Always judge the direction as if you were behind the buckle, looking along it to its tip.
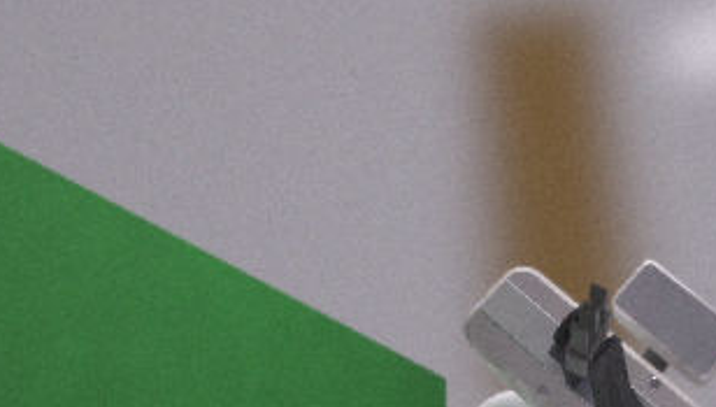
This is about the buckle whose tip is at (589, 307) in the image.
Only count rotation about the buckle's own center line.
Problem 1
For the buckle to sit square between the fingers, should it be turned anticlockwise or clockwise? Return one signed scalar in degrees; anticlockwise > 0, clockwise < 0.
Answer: 16
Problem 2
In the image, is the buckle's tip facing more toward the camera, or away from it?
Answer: toward
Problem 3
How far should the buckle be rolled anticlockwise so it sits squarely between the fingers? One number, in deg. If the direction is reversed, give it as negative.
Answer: 16
